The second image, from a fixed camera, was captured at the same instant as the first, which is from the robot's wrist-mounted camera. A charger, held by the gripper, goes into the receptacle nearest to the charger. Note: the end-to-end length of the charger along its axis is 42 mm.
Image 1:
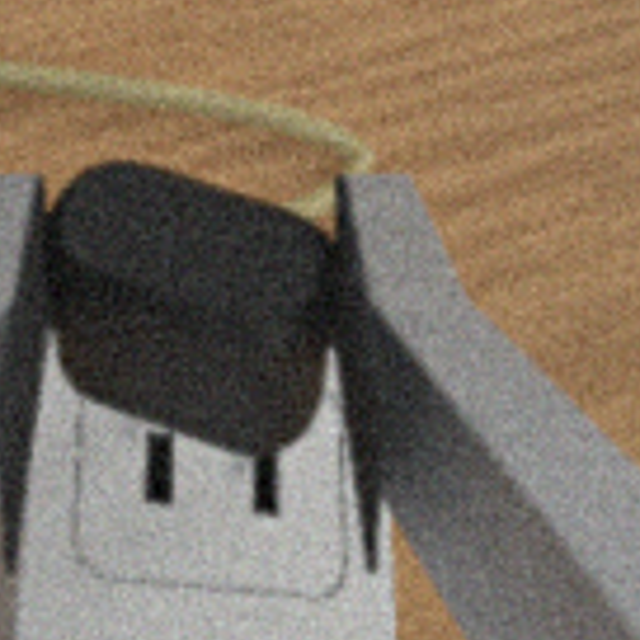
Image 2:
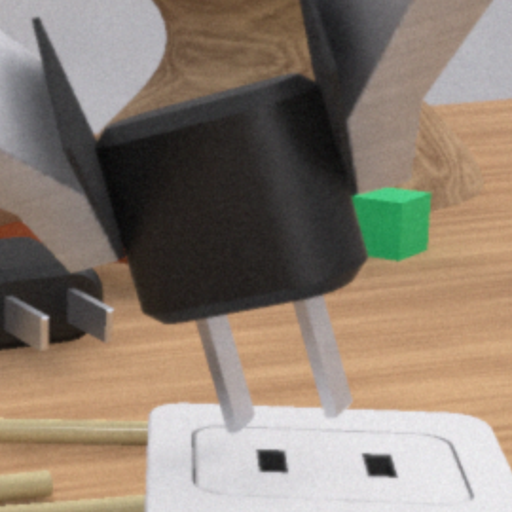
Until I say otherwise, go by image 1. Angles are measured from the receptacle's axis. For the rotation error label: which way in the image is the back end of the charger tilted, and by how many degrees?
Left, 17°
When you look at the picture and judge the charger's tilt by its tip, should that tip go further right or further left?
The tip should go further left.
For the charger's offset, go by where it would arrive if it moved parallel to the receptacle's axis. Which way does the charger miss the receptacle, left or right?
left
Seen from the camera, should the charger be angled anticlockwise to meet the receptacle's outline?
Yes
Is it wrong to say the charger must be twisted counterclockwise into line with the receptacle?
No
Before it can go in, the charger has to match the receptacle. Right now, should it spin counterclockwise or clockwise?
counterclockwise
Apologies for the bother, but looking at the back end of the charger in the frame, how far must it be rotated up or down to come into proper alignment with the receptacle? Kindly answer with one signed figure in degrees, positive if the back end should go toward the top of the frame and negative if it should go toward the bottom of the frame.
-6°
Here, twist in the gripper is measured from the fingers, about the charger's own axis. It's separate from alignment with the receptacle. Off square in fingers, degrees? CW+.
+21°
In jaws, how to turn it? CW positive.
-21°
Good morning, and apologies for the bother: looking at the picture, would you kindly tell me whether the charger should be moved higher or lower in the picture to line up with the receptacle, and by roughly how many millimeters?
Lower, by 2.5 mm
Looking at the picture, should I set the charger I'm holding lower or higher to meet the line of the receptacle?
lower
